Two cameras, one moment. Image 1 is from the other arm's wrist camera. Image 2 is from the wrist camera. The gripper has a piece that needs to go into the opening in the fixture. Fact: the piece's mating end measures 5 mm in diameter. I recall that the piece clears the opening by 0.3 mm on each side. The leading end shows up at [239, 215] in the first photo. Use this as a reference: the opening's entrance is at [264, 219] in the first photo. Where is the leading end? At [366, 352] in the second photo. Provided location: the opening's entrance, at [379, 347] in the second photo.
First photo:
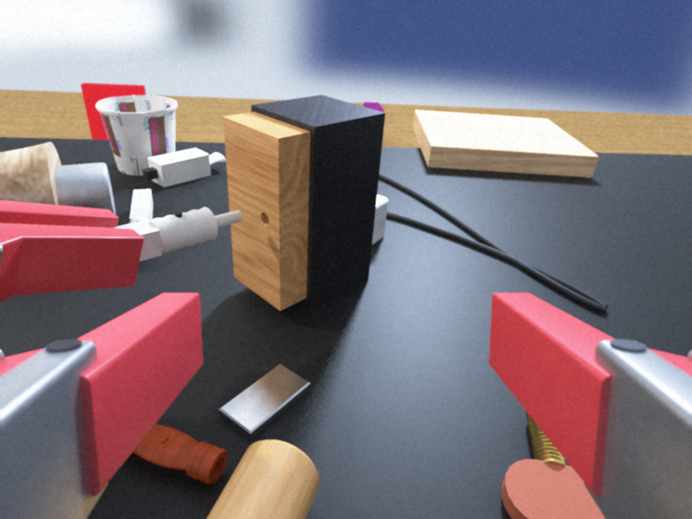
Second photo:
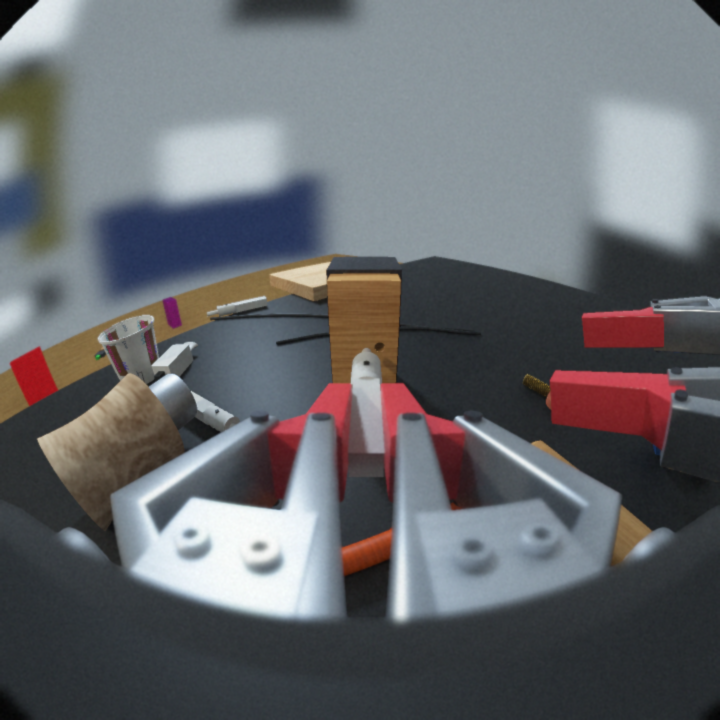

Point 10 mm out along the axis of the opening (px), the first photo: [245, 225]
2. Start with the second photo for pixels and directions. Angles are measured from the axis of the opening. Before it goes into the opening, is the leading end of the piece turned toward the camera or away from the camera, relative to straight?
away
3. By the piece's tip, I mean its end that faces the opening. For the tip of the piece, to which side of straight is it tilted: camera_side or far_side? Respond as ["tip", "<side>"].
["tip", "far_side"]
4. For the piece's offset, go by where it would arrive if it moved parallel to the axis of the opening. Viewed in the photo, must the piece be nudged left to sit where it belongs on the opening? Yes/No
No
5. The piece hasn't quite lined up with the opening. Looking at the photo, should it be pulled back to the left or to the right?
It should be pulled back to the right.
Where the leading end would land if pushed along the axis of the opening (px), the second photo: [366, 345]
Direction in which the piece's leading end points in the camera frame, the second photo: [0.00, -0.44, 0.90]
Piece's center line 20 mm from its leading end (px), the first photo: [197, 226]
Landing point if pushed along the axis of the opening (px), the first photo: [254, 211]
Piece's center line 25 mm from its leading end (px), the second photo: [366, 374]
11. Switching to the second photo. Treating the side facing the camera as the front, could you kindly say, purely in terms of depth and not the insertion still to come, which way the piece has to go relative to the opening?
Toward the back
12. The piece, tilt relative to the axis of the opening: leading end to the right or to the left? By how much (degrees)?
0°
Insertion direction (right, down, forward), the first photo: [0.70, -0.33, 0.63]
